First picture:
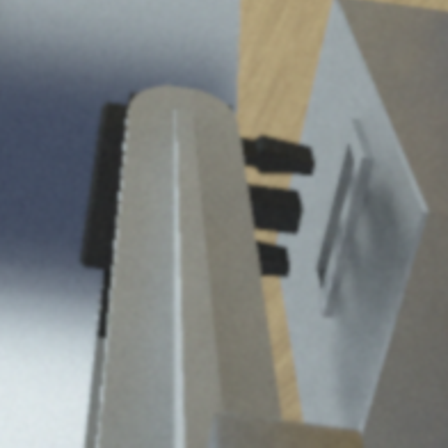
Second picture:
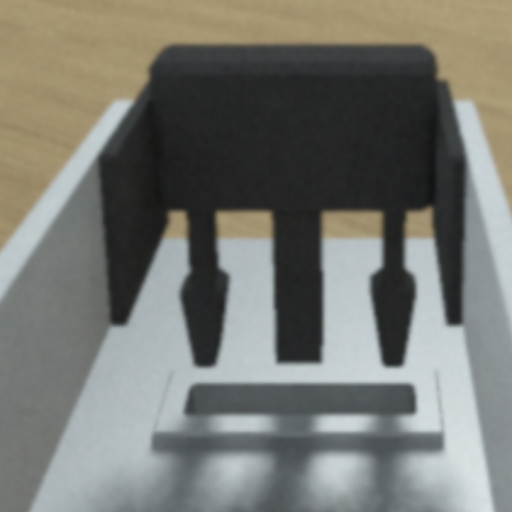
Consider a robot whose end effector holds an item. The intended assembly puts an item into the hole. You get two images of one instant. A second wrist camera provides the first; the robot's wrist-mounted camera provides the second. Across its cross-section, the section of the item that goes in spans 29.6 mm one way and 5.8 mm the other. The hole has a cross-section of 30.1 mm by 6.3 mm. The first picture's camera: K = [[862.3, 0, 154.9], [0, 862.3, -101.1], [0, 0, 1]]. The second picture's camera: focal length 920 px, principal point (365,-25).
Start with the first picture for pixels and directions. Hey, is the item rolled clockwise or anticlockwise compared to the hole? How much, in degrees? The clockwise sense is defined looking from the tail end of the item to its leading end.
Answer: 0 deg
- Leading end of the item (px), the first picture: (299,212)
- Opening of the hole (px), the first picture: (334,217)
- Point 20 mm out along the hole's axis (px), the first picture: (232,203)
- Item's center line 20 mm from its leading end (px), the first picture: (196,198)
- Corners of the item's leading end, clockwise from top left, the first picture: (310,144), (315,163), (287,278), (284,257)
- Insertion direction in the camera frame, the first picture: [0.99, 0.14, 0.03]
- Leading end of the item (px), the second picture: (300,352)
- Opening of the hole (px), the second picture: (301,399)
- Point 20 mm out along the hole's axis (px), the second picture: (298,261)
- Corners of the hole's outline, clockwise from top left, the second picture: (190,382), (415,382), (418,416), (181,416)
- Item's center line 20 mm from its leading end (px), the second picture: (297,211)
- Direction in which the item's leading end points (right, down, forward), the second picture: [0.00, 0.97, 0.24]
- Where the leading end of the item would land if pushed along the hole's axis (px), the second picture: (301,399)
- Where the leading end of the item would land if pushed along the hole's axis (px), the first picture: (334,217)
